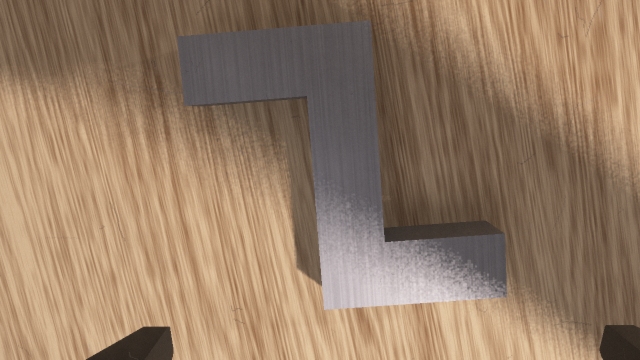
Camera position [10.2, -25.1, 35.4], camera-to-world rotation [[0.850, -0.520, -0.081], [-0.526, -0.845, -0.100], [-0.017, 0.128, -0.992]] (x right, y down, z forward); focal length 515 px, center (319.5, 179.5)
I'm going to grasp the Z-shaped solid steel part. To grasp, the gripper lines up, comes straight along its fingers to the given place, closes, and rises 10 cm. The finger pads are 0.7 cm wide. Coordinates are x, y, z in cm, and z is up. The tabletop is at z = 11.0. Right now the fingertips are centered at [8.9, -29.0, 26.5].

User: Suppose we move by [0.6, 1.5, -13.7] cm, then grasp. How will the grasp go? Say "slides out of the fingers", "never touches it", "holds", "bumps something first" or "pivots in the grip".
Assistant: holds

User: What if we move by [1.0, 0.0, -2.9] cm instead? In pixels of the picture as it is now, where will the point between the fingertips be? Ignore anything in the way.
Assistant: [407, 264]

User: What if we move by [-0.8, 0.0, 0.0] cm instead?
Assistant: [347, 359]

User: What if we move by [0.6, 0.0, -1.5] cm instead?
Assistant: [402, 293]
